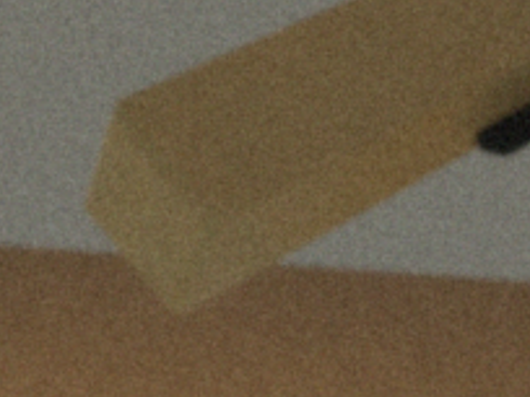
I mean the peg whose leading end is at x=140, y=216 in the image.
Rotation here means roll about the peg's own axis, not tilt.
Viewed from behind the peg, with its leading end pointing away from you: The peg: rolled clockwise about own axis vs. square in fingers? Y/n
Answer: yes
